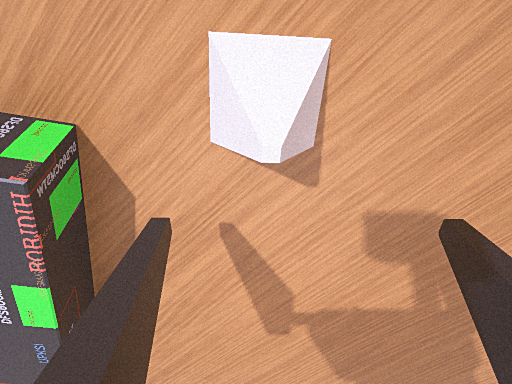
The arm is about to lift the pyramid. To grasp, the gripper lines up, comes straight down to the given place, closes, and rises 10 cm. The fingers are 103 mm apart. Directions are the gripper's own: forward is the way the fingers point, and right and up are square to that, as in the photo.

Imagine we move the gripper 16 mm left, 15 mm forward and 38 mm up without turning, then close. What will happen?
It's held firmly, and lifts cleanly.

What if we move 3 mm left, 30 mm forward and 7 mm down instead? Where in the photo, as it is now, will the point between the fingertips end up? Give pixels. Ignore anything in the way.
(291, 192)

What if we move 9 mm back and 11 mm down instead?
(306, 262)
